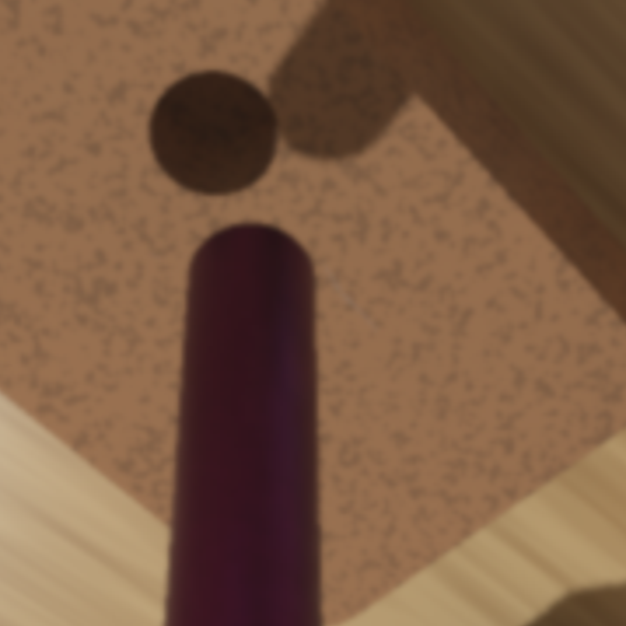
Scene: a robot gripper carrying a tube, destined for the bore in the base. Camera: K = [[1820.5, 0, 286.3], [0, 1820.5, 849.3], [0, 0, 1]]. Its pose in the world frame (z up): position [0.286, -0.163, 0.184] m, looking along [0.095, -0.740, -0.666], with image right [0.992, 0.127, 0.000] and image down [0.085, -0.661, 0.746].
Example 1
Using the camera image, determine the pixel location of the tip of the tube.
(251, 281)
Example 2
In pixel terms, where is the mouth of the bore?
(213, 135)
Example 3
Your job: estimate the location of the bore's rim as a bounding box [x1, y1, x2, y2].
[148, 70, 279, 195]
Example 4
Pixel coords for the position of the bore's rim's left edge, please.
(148, 131)
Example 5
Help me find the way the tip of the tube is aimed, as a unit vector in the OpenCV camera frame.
[0.00, -0.75, 0.67]
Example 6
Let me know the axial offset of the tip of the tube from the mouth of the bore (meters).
0.0144 m
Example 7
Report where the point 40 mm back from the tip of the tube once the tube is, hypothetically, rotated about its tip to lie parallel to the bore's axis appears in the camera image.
(244, 562)
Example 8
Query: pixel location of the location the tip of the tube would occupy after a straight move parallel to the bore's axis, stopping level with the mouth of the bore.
(253, 201)
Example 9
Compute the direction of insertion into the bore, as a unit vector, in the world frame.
[0.00, 0.00, -1.00]
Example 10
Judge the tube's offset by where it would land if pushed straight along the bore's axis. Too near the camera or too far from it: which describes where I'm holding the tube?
Too far from it.
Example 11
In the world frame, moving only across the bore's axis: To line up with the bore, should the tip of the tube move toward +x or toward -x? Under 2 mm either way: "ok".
-x
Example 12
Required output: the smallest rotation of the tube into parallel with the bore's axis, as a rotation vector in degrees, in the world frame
[0, 0, 0]
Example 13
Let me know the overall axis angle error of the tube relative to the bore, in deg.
0.0 degrees
